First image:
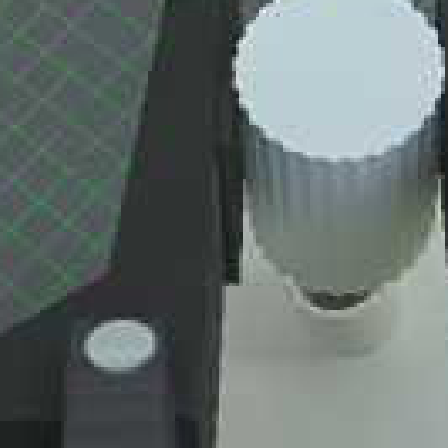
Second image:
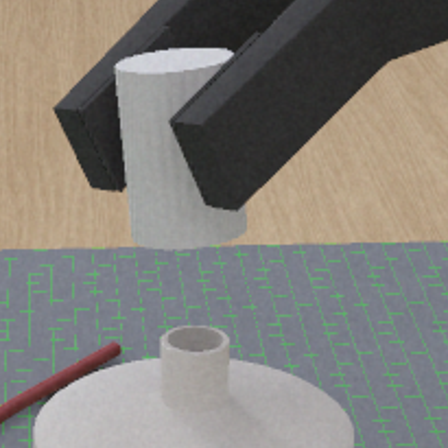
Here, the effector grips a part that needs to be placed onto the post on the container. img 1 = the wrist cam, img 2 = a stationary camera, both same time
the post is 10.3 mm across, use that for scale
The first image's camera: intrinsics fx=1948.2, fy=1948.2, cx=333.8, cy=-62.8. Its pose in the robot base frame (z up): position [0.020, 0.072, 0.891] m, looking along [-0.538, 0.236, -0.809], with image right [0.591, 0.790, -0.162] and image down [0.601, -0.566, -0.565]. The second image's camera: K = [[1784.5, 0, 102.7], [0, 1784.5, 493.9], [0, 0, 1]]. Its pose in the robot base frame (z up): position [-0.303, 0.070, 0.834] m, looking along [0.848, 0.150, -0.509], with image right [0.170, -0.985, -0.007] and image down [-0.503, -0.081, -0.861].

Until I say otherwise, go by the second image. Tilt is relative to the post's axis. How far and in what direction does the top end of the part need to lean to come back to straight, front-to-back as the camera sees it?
6° toward the camera
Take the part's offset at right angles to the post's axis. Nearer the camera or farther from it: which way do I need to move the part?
Nearer the camera.
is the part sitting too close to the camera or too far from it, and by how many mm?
too far from the camera, 3 mm
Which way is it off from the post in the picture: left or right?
Left
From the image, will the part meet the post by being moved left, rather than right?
No
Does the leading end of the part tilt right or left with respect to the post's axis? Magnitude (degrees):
6 degrees right
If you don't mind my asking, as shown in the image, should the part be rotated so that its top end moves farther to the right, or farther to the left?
Its top end should move 6° farther to the right.
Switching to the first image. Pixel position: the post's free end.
(337, 270)
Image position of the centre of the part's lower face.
(342, 209)
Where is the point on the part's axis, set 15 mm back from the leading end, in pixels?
(340, 128)
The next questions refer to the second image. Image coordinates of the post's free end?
(195, 339)
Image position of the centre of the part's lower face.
(189, 232)
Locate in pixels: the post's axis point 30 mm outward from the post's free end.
(199, 147)
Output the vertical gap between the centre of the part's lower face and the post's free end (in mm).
16
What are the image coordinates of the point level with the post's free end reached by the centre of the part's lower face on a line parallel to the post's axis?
(187, 330)
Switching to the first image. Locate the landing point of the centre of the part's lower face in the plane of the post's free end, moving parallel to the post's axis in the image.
(368, 282)
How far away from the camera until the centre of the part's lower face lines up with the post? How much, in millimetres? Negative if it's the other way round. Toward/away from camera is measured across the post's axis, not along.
2
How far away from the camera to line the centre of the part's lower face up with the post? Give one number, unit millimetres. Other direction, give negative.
2
